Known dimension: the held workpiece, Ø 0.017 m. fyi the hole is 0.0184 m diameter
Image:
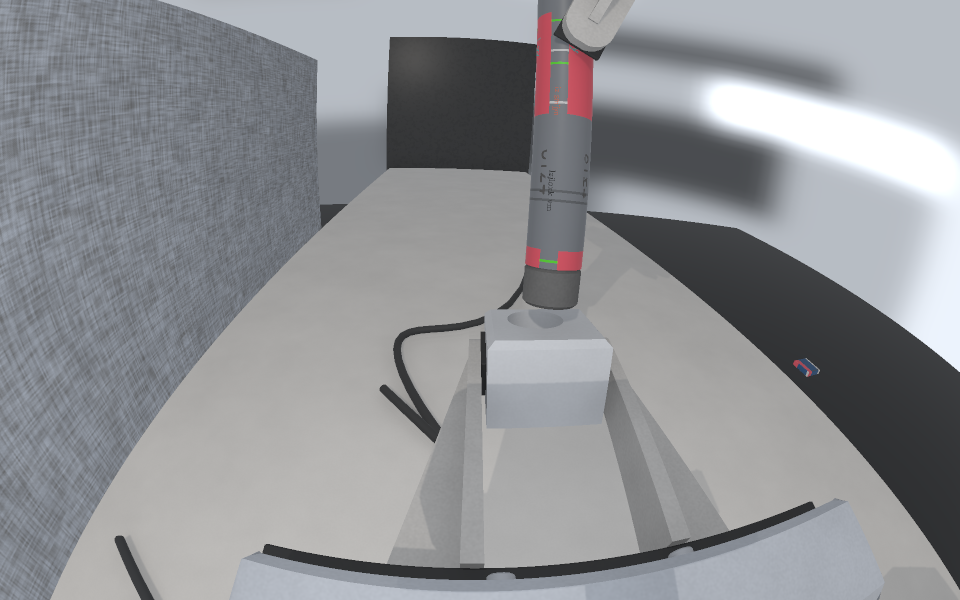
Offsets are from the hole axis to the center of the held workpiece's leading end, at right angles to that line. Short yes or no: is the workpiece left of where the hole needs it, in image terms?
No
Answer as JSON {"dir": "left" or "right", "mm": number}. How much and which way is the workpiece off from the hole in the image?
{"dir": "right", "mm": 4}
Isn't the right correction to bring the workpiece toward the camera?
No
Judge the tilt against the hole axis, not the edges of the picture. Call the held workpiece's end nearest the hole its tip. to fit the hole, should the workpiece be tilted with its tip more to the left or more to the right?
right
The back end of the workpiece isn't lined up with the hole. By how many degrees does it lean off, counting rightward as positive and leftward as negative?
+2.9°
